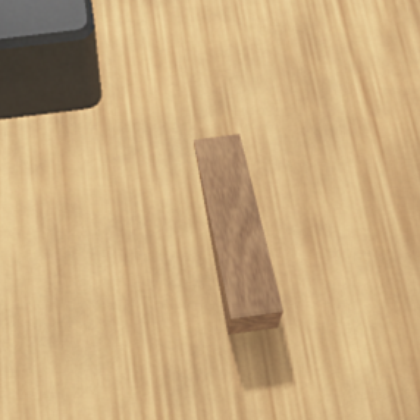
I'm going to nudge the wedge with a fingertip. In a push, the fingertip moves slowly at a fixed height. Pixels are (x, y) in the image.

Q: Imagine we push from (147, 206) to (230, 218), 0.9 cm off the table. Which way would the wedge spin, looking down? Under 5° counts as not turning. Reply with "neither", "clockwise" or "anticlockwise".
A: clockwise

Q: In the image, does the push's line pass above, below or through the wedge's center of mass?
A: Above it

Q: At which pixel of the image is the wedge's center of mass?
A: (239, 250)
